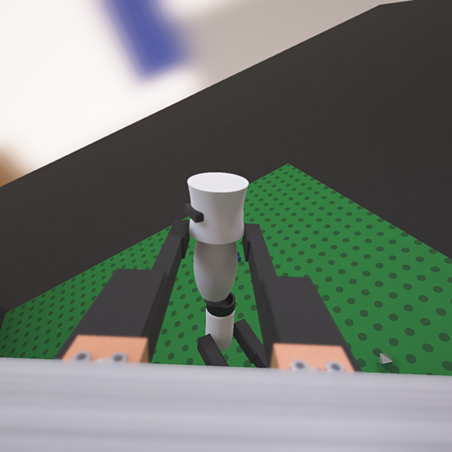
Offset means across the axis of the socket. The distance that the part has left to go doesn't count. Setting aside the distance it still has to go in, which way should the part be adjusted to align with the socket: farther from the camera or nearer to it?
Farther
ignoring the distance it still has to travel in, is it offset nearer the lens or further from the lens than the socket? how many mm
nearer the lens, 2 mm
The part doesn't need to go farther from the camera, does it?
Yes, it does.
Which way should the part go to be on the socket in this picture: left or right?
right
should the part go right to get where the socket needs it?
yes
